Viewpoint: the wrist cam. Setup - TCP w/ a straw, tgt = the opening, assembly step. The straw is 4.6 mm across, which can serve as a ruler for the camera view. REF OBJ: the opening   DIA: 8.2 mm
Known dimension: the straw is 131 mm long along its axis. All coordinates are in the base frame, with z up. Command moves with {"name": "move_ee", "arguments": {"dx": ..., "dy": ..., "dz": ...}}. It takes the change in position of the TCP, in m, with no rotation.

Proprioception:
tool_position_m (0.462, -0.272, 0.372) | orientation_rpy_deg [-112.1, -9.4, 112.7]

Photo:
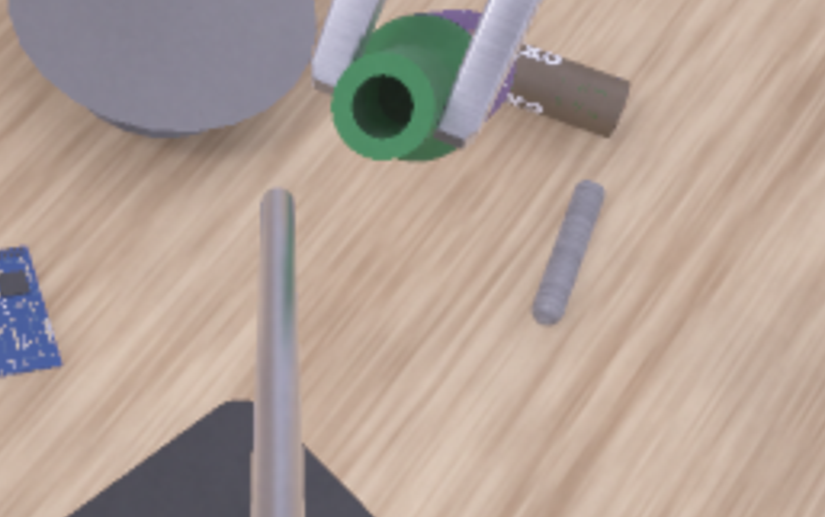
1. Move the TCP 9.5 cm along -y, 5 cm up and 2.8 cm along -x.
{"name": "move_ee", "arguments": {"dx": -0.028, "dy": -0.095, "dz": 0.050}}

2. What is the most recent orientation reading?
[-112.1, -9.4, 112.7]
